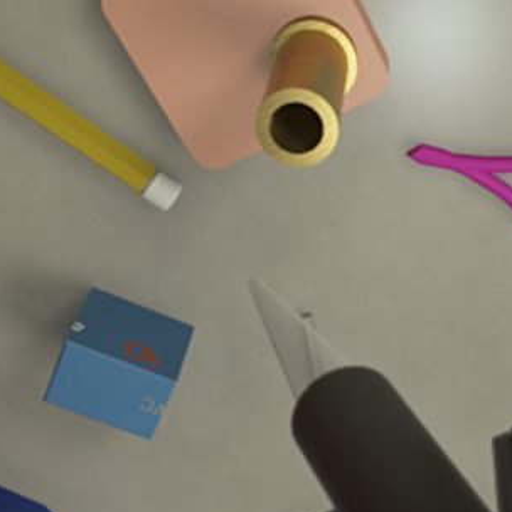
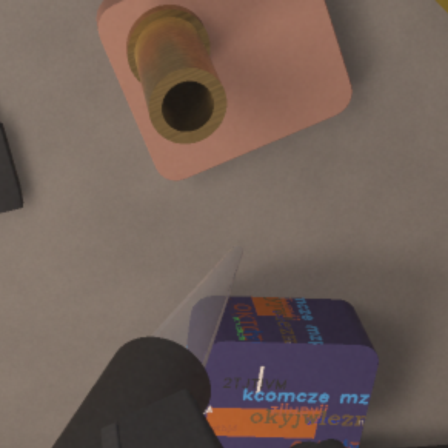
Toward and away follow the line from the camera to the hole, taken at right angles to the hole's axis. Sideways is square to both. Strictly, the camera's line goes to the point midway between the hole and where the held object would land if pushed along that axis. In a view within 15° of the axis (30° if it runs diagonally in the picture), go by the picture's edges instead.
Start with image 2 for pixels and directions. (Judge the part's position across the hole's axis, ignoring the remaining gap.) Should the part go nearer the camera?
Yes
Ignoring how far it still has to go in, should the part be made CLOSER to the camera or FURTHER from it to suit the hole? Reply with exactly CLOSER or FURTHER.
CLOSER
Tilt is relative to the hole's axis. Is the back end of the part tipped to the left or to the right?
left
